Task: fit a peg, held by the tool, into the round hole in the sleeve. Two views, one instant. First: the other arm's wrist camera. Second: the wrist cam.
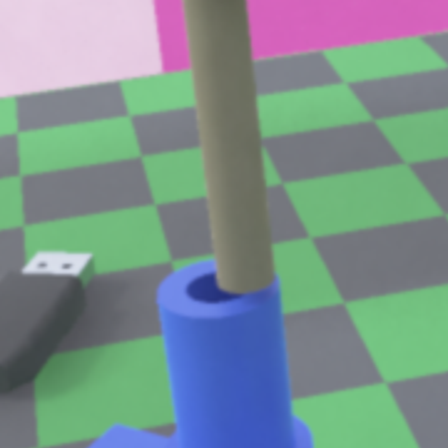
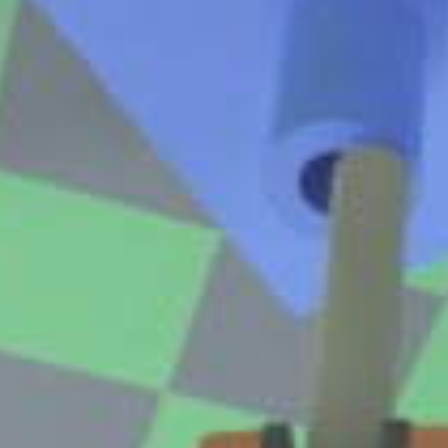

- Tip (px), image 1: x=246, y=279
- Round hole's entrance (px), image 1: x=218, y=286
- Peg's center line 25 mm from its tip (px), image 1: x=221, y=61
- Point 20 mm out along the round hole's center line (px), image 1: x=197, y=118
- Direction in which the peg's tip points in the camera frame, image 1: [0.08, 0.90, 0.43]
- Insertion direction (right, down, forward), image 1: [0.08, 0.90, 0.43]
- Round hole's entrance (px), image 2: x=341, y=185
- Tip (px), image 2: x=372, y=175
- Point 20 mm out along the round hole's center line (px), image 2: x=326, y=344
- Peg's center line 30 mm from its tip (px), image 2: x=350, y=428
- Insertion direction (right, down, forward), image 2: [-0.02, -0.71, 0.70]
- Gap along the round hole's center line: 1.4 mm
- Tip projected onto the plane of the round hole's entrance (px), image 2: x=373, y=165
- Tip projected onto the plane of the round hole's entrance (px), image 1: x=247, y=290
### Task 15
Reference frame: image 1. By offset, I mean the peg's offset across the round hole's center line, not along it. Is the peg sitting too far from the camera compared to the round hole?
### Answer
No
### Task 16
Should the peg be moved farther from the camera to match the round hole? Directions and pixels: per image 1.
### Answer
Yes
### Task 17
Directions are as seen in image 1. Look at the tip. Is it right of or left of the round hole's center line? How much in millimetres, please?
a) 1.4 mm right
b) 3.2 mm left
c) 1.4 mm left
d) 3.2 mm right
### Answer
d
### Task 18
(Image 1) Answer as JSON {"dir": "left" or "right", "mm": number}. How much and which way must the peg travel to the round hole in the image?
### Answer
{"dir": "left", "mm": 3.2}
